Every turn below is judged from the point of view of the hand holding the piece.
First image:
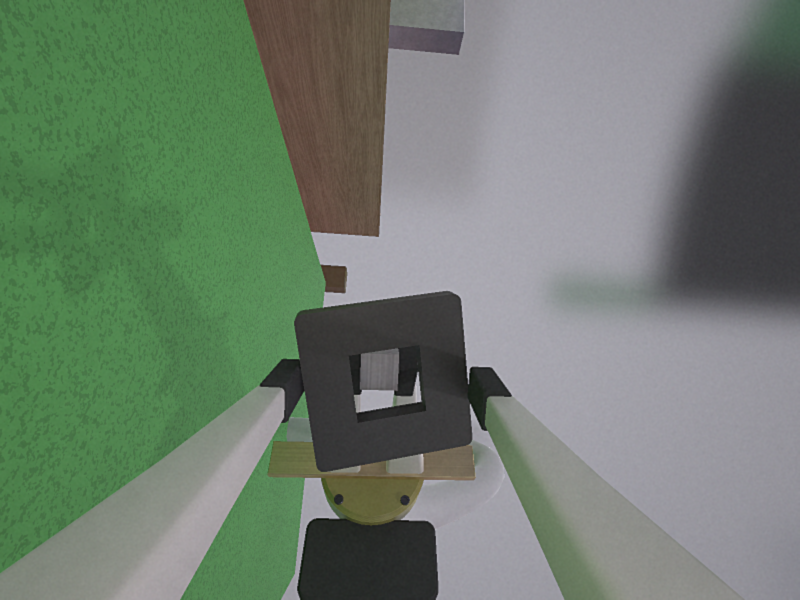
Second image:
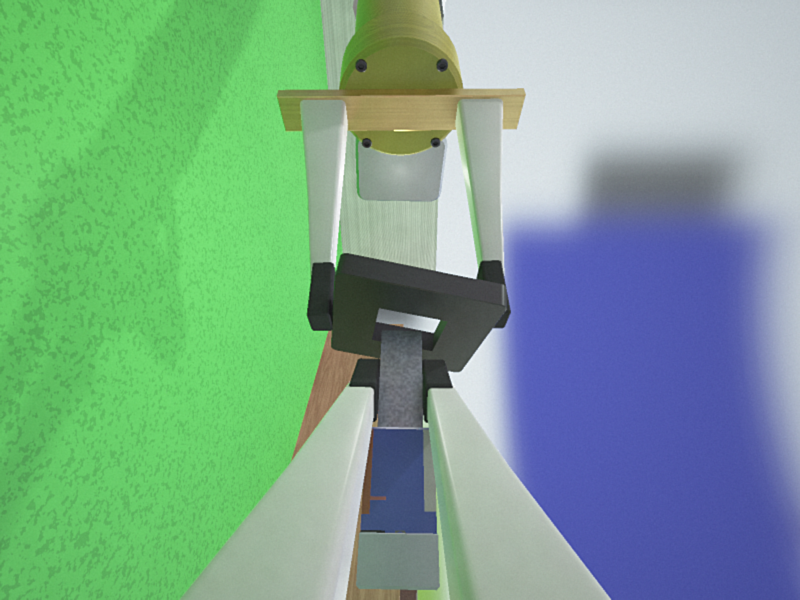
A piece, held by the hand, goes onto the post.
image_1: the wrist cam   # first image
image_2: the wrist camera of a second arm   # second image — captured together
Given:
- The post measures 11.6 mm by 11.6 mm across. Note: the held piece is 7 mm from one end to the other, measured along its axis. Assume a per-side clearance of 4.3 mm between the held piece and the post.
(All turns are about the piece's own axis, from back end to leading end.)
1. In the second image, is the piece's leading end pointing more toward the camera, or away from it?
Toward
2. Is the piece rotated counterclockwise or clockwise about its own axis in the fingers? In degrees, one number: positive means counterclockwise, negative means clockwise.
9
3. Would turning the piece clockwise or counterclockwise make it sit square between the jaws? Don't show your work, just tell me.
Clockwise
